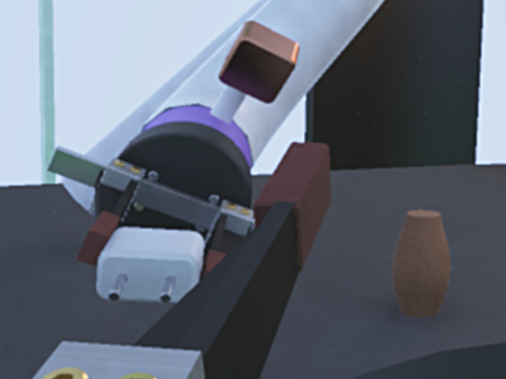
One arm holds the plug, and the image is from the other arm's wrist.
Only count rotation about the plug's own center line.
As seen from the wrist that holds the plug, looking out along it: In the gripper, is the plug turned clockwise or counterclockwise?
clockwise
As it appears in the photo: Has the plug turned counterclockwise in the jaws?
yes
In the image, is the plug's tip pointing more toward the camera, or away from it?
toward
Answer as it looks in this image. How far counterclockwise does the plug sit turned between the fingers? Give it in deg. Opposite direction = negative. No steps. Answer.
18
